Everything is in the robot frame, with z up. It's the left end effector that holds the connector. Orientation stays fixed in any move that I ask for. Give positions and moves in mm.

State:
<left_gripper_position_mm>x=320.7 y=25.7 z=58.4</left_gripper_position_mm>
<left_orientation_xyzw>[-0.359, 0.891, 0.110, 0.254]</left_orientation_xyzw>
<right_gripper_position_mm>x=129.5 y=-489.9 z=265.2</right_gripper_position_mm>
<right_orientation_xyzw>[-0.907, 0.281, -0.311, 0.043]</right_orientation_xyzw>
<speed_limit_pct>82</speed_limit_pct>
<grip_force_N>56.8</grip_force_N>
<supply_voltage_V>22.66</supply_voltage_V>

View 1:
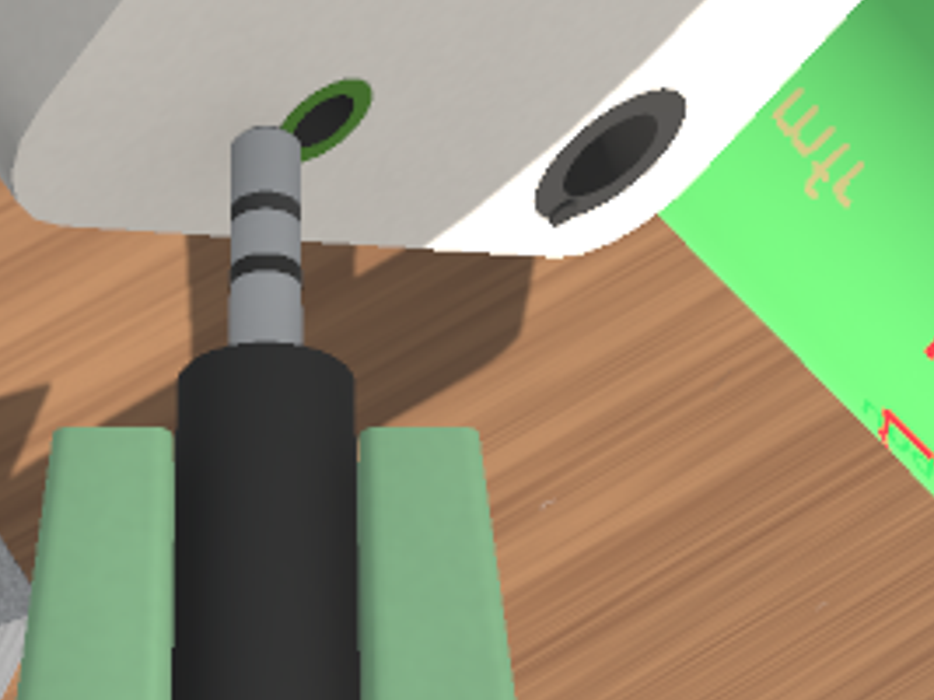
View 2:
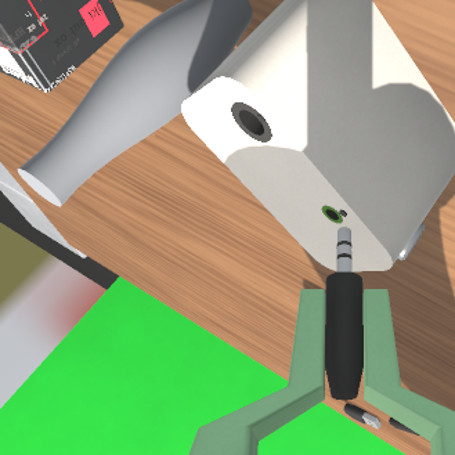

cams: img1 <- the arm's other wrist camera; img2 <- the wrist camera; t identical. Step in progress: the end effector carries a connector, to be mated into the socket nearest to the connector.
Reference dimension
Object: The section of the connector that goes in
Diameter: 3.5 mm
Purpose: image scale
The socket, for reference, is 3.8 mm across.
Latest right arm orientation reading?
[-0.907, 0.281, -0.311, 0.043]
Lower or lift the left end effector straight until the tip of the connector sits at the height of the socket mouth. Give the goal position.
x=320.7 y=25.7 z=57.6
